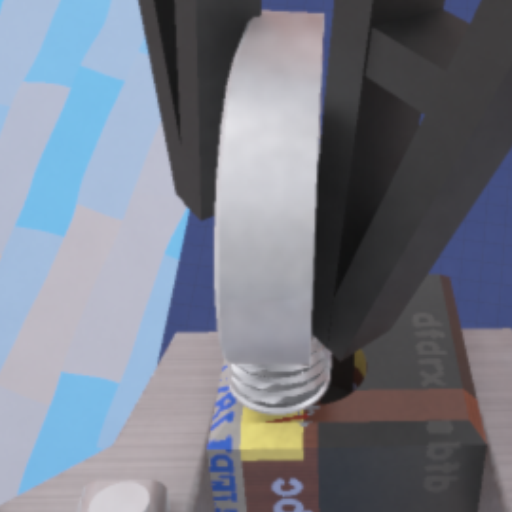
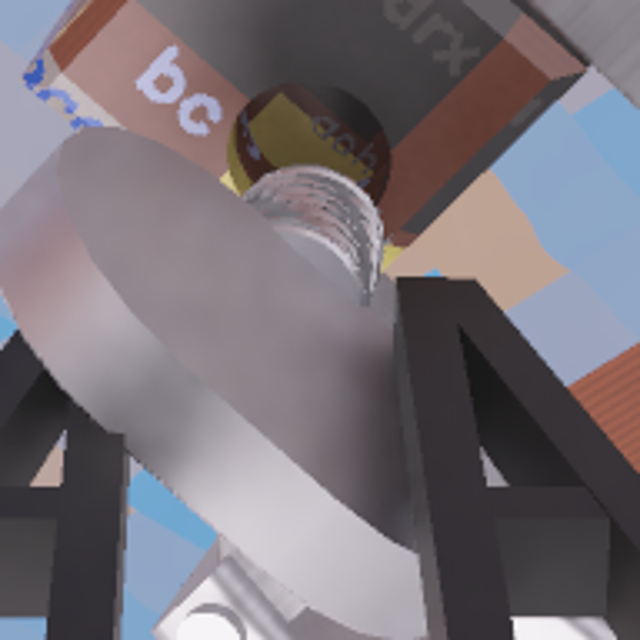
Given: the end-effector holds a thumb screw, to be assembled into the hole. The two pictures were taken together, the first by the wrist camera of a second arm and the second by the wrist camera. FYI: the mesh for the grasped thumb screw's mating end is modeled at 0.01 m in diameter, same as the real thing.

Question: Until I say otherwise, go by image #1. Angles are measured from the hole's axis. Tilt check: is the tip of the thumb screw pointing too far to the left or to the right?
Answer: left
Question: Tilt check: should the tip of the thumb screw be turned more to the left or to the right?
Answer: right
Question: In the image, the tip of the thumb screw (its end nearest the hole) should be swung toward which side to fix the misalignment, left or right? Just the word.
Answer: right
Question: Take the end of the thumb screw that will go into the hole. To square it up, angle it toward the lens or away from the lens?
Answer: Away from the lens
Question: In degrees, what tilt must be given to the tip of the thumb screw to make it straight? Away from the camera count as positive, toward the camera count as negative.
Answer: +2°
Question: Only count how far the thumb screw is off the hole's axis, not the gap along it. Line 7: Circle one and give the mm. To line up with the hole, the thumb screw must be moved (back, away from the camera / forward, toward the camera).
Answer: Back, away from the camera, 2.9 mm
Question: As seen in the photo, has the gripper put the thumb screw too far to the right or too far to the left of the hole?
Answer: It has put it too far to the left.
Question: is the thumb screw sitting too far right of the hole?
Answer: no
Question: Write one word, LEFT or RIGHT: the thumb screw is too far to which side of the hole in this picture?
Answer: LEFT
